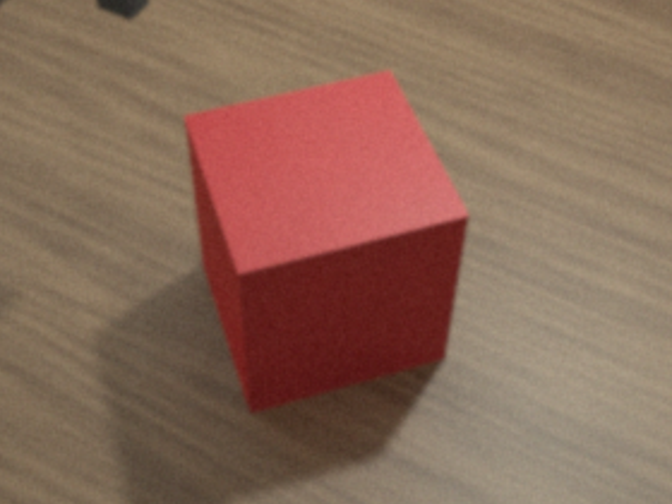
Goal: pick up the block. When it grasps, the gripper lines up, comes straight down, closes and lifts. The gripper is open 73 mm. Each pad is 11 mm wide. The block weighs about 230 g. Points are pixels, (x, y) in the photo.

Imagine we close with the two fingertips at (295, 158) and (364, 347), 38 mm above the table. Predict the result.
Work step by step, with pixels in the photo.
Way in: clear.
The fingers overlap it by 32 mm from their tips.
Width at the pads: 59 mm
Once gripped, the pads press on it head-on.
Weight: about 230 g
Center of mass: (320, 242), 2 mm horizontally from the middle of where it's gripped
The pads can hold that.
Answer: It's held firmly, and lifts cleanly.
